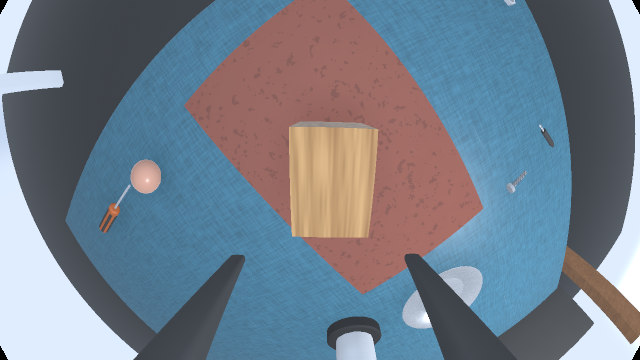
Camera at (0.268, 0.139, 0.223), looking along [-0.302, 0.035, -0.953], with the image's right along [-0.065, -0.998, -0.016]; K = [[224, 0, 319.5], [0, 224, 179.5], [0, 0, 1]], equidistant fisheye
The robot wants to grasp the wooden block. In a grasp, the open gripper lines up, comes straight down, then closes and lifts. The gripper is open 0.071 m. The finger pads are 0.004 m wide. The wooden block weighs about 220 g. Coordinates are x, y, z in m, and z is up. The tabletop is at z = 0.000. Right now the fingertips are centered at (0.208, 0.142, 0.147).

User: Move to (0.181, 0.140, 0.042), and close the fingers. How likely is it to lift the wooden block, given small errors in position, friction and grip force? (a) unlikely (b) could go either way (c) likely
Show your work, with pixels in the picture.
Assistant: Open fingertips: (288, 211) and (367, 210)
Their height above the table: 0.042 m
Way in: clear.
The fingers overlap it by 0.032 m from their tips.
Width at the pads: 0.059 m
Once gripped, the pads press on it head-on.
Weight: about 220 g
Center of mass: (330, 172), 0.035 m horizontally from the middle of where it's gripped
The pads can hold that.
Answer: c

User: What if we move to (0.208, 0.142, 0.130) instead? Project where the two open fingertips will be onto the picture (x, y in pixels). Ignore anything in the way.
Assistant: (254, 239) and (394, 238)

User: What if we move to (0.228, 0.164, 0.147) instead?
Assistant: (191, 218) and (356, 221)

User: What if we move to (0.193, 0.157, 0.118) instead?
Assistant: (241, 248) and (361, 250)
